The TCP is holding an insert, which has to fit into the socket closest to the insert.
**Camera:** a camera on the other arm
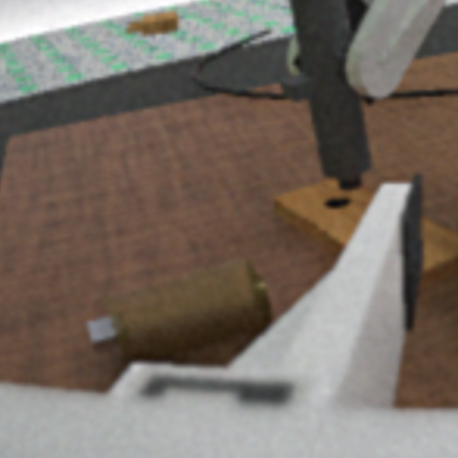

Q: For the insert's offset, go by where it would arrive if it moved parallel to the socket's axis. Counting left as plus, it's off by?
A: -4.4 mm

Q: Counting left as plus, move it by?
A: 4.4 mm

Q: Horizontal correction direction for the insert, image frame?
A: left

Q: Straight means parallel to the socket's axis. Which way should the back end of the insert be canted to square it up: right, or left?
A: It should be canted right.

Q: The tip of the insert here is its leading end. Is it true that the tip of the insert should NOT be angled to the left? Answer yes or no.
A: no

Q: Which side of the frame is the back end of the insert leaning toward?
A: Left
